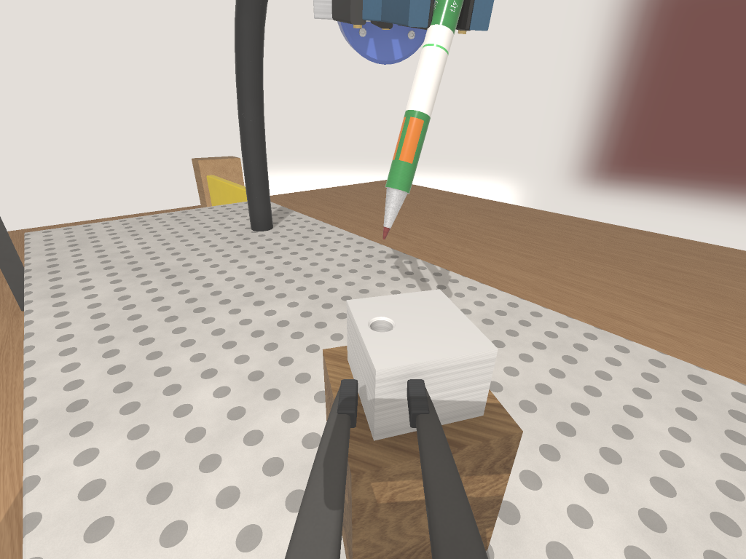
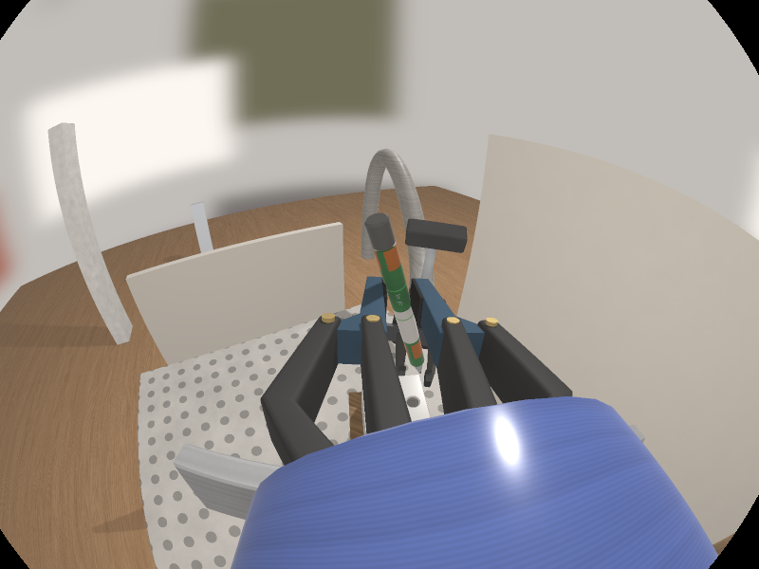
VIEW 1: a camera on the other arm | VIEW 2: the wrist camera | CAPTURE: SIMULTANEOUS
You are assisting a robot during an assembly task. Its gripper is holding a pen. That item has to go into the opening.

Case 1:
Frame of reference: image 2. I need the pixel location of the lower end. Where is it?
[420, 373]
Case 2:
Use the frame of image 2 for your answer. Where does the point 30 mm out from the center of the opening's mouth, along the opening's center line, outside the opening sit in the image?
[417, 381]
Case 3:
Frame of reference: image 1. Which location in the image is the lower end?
[383, 239]
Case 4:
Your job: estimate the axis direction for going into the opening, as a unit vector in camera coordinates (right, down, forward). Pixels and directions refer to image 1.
[-0.02, 0.90, 0.43]
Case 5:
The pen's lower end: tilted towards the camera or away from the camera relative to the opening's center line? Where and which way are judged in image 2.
away
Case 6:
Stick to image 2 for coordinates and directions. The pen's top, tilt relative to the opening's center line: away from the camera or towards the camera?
towards
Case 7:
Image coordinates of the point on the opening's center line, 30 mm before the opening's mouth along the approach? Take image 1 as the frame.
[383, 268]
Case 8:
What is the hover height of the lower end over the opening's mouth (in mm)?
43.6 mm
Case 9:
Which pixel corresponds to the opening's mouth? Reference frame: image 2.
[412, 401]
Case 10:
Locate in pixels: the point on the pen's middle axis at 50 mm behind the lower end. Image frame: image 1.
[415, 123]
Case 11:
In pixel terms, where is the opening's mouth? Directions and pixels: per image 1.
[381, 324]
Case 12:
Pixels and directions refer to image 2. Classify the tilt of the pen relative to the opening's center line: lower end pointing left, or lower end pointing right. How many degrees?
right, 12°
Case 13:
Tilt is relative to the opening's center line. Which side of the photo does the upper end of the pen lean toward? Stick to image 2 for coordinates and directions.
The left.
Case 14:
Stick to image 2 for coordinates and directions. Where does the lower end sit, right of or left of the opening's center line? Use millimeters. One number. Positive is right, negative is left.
0.5
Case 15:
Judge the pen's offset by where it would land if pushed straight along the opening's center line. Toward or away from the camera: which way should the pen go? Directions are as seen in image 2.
Away from the camera
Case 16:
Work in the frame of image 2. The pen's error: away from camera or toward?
Toward the camera.
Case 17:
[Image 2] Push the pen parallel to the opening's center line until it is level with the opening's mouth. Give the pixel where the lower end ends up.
[413, 403]
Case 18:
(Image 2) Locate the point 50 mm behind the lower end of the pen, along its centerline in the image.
[411, 339]
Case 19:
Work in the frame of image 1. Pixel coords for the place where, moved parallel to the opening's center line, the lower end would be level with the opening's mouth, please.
[380, 322]
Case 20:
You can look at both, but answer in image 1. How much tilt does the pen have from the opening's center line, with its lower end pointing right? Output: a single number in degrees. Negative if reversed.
-13
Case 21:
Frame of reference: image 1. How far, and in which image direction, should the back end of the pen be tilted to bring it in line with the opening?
13° to the left
